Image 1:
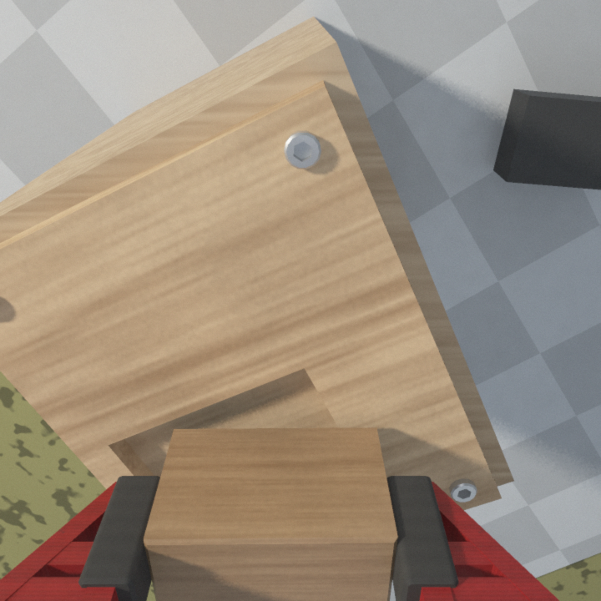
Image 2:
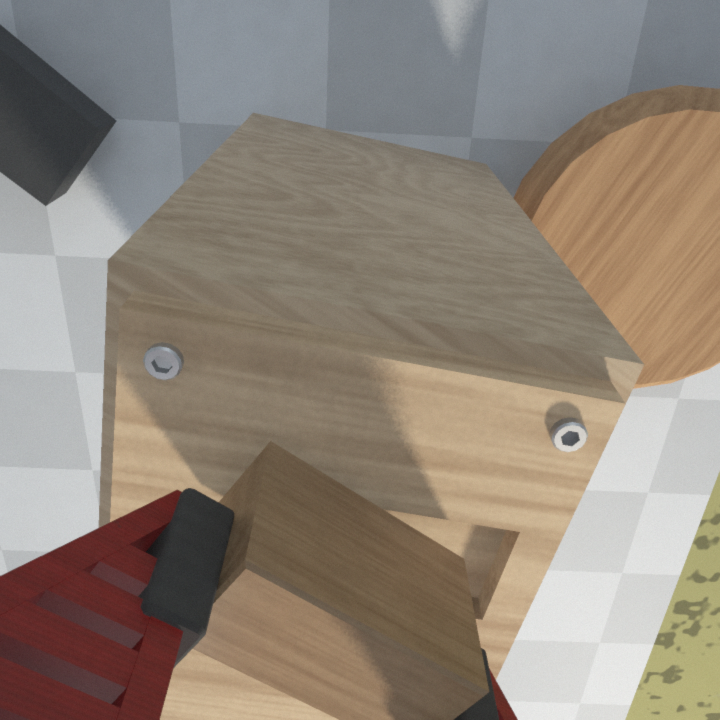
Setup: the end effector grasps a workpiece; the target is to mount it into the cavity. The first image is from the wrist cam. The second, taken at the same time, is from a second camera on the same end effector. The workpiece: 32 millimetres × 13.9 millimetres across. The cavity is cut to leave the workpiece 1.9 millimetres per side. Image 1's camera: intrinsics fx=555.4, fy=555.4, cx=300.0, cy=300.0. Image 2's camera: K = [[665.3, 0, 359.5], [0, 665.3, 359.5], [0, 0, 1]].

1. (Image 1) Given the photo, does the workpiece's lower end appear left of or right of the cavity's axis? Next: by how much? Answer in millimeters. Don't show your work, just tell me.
7.9 mm right
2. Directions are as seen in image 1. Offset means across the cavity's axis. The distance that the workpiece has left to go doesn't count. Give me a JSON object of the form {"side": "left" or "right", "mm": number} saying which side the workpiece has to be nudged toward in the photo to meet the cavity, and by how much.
{"side": "left", "mm": 7.9}
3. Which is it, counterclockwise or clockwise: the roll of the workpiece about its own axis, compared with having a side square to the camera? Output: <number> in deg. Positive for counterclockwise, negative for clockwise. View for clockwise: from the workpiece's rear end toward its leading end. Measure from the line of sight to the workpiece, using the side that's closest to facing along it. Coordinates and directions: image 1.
3
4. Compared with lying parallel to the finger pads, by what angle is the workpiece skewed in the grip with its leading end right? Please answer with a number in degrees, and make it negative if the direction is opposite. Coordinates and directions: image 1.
-1
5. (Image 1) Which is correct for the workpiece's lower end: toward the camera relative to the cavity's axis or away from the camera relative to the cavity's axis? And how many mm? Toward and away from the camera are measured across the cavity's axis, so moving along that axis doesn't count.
0.6 mm away
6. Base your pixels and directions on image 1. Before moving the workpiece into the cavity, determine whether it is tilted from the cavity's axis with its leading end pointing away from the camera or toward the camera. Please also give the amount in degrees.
0 degrees
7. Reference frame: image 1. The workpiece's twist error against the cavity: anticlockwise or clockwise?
The twist error is clockwise.
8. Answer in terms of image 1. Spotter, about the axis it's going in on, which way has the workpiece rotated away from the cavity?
Clockwise
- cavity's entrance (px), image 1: [229, 446]
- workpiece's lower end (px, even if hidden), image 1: [276, 458]
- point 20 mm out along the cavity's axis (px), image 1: [212, 552]
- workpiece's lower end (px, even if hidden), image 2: [340, 532]
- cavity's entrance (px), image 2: [378, 558]
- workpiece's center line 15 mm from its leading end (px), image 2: [337, 622]
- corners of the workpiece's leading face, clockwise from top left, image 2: [272, 443], [458, 556], [399, 609], [217, 507]
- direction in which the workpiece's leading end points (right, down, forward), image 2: [0.00, -0.46, 0.89]
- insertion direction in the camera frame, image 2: [0.00, -0.47, 0.88]
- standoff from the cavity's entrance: 1.2 mm
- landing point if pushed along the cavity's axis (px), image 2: [340, 526]
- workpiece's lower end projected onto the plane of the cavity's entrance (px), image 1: [276, 453]
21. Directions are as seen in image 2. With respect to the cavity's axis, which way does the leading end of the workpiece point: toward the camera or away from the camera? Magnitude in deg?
1 degree away
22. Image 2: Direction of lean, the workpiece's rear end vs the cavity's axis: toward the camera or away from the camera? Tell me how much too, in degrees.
1 degree toward
